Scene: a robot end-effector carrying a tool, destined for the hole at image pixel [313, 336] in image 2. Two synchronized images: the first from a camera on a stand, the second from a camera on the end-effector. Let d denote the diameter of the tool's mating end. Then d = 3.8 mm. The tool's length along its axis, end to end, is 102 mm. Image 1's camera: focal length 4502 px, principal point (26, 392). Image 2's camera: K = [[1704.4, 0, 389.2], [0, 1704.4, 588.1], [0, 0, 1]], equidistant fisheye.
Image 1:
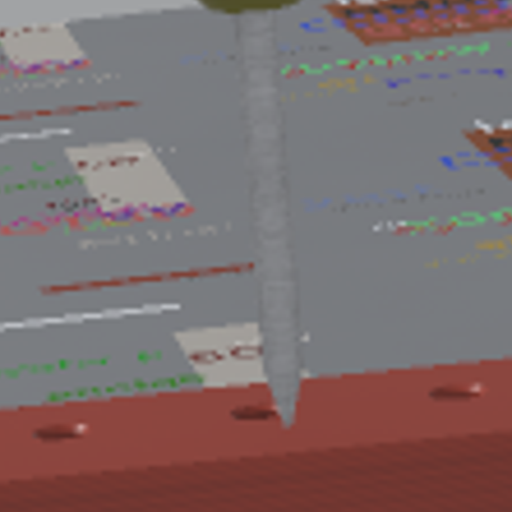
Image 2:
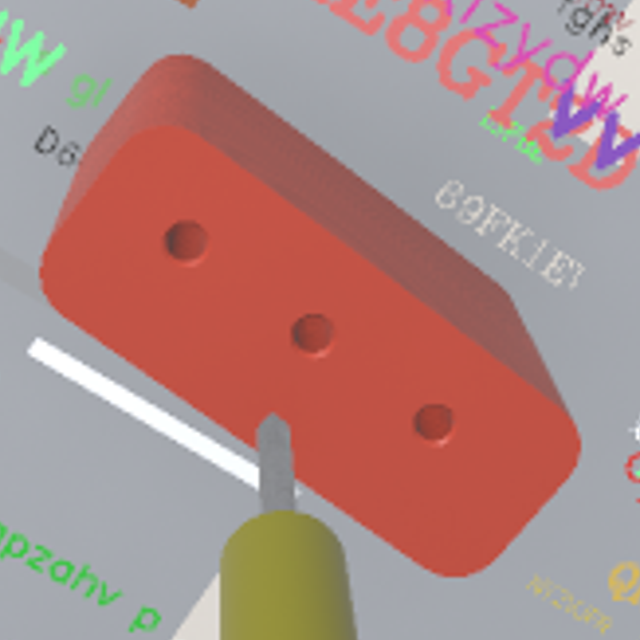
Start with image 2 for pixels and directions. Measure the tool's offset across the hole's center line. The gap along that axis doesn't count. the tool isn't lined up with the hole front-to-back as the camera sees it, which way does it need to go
forward, toward the camera
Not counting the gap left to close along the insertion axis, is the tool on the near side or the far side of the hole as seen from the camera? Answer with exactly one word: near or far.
far
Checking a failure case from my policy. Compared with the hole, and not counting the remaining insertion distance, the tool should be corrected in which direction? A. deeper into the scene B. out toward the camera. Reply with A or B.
B
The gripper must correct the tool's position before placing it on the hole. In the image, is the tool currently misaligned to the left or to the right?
To the left
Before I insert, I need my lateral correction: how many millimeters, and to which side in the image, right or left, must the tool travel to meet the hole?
6 mm, right
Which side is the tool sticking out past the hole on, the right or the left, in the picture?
left
